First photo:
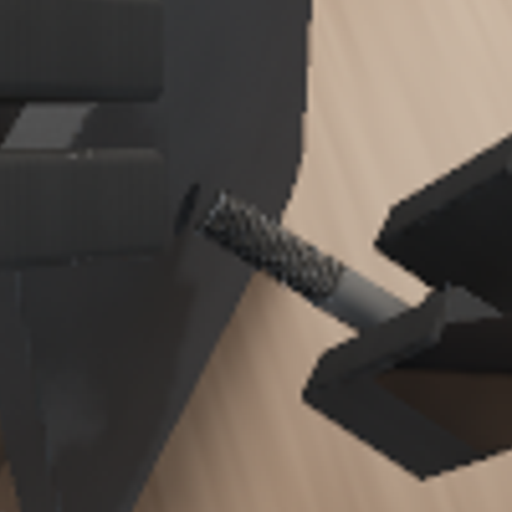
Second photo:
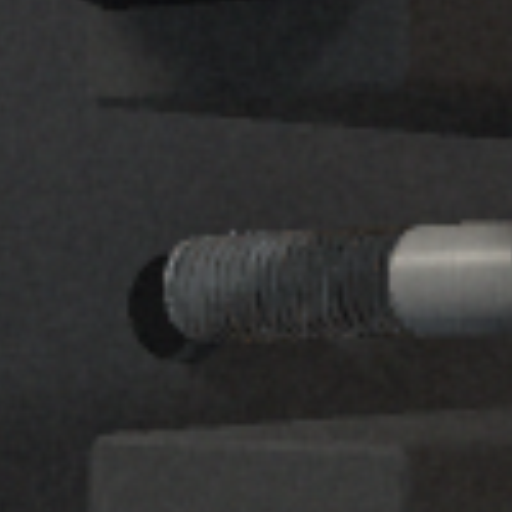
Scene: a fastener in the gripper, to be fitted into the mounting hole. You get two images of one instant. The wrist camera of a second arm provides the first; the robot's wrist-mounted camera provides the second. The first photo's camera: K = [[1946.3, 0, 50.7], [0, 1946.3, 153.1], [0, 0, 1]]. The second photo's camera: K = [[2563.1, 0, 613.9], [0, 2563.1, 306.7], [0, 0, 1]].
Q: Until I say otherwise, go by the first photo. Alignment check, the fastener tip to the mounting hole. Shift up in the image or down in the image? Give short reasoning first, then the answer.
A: Tip at [208, 209], mounting hole at [186, 209]
Gap along the axis ≈ 3.0 mm
Pushed straight in, it lands at [190, 202]
Its miss has a component of 8.0 px up in the image
Scale that way ≈ 6.7 px/mm
Offset = 8.0 / 6.7 = 1.2 mm
Answer: Down
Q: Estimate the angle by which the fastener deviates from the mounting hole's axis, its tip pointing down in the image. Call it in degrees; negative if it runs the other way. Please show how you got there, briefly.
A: Tip at [208, 209]
30 mm back along its center line: [376, 314]
If it were straight, that would be at [398, 283]
The difference has a component of 37.2 px down in the image
At about 6.79 px/mm, that's 37.2 / 6.79 = 5.5 mm
Its tail end leans asin(5.5 / 30) = 11° that way, so its tip points up in the image
Answer: -11
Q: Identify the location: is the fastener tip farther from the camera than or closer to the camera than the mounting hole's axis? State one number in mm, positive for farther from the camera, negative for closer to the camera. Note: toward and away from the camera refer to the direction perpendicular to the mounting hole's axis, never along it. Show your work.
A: The first photo: tip at [208, 209], mounting hole at [186, 209]
The second photo: tip at [197, 288], mounting hole at [183, 307]
Let g be the gap along the axis, d the offset away from the first photo's camera, and s the offset downward in the first photo
s ≈ -1.2 mm
In the first photo it looks 3.0 mm out along the axis: 0.97 g + 0.23 d = 3.0
In the second photo it looks 1.1 mm out along the axis: 0.35 g + 0.82 d + 0.45 s = 1.1
Solving: g = 2.9 mm, d = 0.8 mm
Answer: 0.8
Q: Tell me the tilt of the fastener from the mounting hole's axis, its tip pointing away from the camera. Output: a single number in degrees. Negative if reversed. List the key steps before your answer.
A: If it were straight, the fastener would be seen about 77° from end-on
It's seen about 100° from end-on
Its tail end leans 100 - 77 = 23° farther from the camera, so its tip points closer to the camera
Answer: -23
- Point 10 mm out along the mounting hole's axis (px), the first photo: [248, 233]
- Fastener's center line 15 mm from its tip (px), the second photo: [350, 283]
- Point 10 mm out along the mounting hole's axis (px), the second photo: [232, 307]
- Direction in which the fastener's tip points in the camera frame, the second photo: [-0.82, 0.02, 0.57]
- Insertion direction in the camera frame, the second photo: [-0.50, 0.00, 0.86]
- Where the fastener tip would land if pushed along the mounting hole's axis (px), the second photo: [183, 288]
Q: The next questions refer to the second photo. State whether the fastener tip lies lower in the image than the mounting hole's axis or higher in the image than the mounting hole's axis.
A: Higher
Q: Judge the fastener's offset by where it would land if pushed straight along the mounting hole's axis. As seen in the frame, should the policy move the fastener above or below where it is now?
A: Below
